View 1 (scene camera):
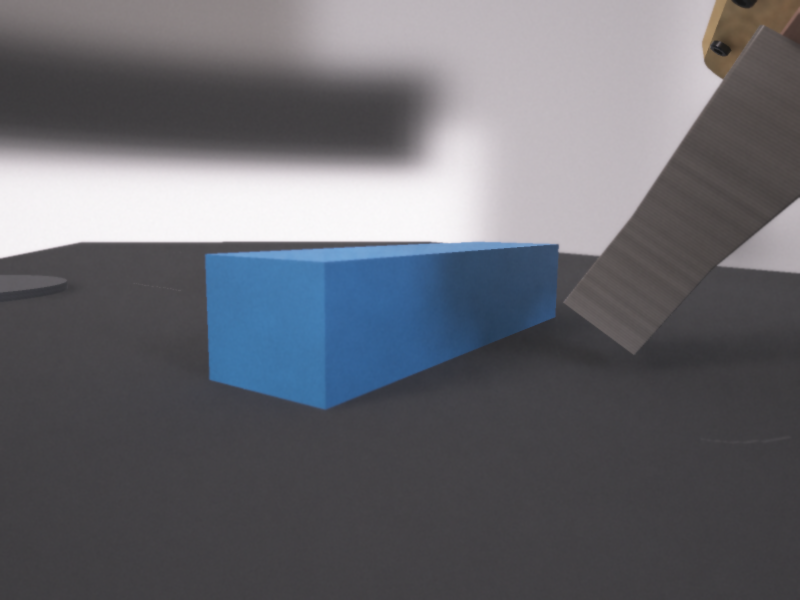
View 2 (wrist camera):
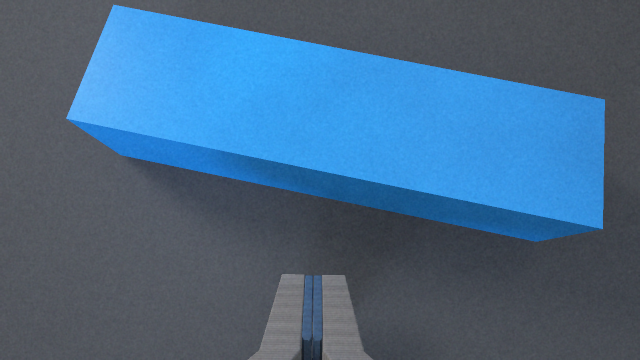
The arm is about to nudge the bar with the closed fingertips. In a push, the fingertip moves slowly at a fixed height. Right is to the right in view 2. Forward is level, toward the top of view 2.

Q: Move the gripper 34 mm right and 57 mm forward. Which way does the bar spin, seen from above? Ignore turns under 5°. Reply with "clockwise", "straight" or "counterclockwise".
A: counterclockwise

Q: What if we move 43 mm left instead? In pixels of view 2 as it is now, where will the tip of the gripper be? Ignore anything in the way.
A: (147, 308)
